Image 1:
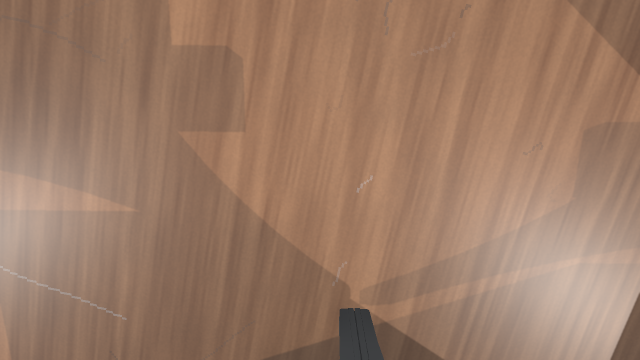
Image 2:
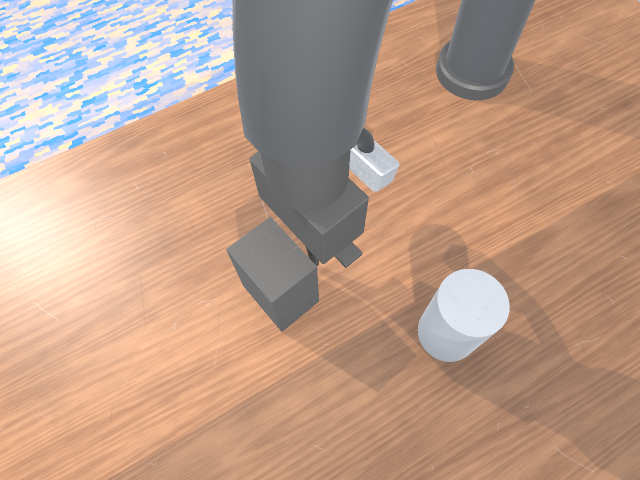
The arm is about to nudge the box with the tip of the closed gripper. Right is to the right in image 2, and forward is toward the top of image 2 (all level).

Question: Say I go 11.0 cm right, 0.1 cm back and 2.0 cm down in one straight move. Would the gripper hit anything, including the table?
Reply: Yes.
